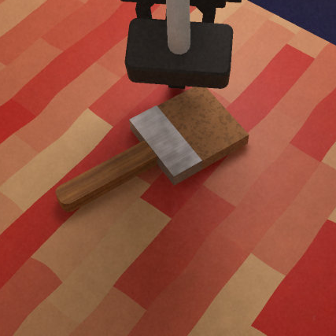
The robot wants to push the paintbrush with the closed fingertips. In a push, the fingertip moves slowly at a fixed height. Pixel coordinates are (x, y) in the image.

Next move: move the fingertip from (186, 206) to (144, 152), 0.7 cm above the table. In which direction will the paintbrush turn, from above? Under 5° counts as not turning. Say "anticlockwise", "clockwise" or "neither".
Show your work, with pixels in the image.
In the image, it goes mostly up.
The center of mass is at (163, 145).
The push's line passes left of the center of mass.
Pushing up, left of the center of mass, turns it clockwise.
Answer: clockwise
